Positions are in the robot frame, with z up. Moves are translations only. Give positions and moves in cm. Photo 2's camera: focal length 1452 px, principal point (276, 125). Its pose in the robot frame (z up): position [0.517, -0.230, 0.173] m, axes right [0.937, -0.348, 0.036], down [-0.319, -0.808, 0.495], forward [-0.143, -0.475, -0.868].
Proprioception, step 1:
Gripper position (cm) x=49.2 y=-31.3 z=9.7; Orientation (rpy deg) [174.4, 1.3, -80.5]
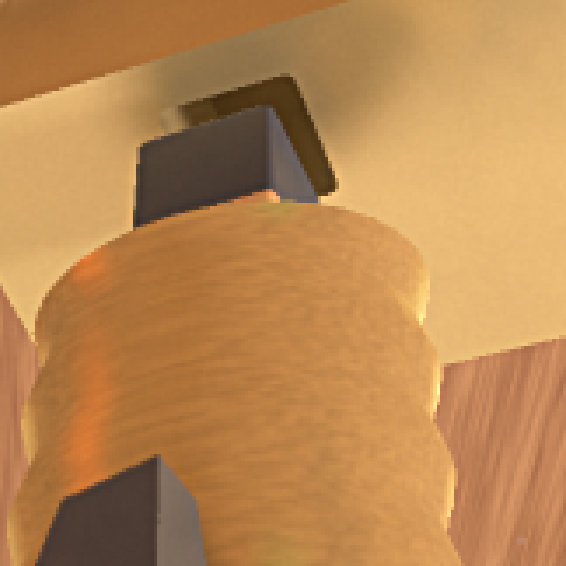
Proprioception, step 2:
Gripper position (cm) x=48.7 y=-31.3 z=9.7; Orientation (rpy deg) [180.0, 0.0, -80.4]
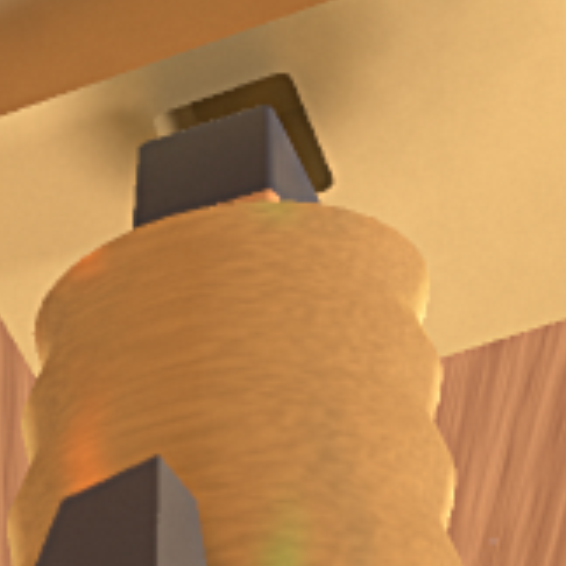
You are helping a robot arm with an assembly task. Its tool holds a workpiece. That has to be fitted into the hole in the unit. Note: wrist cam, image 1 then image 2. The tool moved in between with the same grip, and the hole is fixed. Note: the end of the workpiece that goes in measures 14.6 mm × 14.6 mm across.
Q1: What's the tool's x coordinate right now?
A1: 48.7 cm
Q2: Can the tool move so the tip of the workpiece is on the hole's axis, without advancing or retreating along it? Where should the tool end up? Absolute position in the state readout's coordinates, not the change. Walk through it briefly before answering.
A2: Now at x=48.7 y=-31.3 z=9.7
Move by x=0.1 y=-0.1 z=0.0
x: 48.7 + 0.1 = 48.8
y: -31.3 - 0.1 = -31.4
z: 9.7 + 0.0 = 9.7
Answer: x=48.8 y=-31.4 z=9.7
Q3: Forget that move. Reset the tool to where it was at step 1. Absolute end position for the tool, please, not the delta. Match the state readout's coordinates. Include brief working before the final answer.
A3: Now at x=48.7 y=-31.3 z=9.7
Move by x=0.5 y=0.0 z=0.0
x: 48.7 + 0.5 = 49.2
y: -31.3 + 0.0 = -31.3
z: 9.7 + 0.0 = 9.7
Answer: x=49.2 y=-31.3 z=9.7
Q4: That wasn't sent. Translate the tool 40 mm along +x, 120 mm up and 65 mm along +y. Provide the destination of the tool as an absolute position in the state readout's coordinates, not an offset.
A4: x=52.7 y=-24.8 z=21.7
